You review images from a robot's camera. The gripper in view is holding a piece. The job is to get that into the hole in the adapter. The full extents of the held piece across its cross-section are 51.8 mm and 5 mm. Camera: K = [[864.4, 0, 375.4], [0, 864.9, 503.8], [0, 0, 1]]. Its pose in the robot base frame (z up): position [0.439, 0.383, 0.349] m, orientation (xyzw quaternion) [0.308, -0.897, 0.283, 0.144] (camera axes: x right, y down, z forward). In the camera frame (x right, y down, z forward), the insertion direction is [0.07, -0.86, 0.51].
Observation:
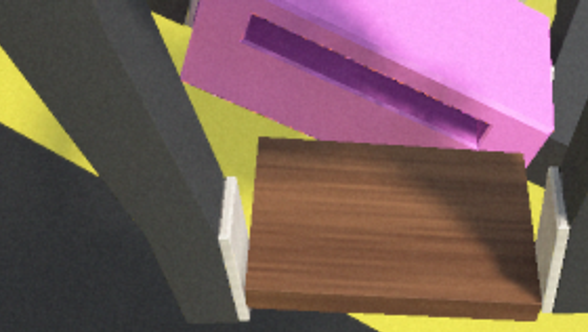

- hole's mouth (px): [370, 85]
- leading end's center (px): [391, 154]
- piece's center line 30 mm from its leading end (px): [393, 268]
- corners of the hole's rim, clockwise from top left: [251, 15], [489, 126], [476, 146], [243, 40]
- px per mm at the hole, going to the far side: 4.6
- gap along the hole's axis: 16.1 mm
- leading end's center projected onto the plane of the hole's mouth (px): [396, 103]

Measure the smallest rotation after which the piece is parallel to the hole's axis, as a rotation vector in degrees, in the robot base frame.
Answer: [0, 0, -5]

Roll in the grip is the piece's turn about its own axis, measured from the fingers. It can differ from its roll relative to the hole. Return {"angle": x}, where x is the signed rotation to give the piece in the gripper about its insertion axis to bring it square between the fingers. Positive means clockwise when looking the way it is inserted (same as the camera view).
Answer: {"angle": -6}

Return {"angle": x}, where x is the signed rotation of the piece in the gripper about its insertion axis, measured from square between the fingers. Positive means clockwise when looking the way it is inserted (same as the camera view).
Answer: {"angle": 6}

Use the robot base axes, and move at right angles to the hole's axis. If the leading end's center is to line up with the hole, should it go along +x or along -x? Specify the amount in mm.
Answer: +x, 5.8 mm

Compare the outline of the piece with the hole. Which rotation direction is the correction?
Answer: Clockwise

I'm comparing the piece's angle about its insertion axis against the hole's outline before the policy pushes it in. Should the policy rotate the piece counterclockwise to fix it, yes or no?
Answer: No.

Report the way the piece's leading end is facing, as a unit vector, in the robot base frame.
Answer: [0.52, -0.85, -0.02]

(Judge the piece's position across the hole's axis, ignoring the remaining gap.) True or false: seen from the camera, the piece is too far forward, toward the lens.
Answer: False

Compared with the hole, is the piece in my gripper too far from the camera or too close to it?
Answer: It's too far from the camera.

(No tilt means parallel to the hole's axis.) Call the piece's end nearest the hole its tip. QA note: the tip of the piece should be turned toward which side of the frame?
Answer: Right

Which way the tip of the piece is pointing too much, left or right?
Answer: It points too much to the left.
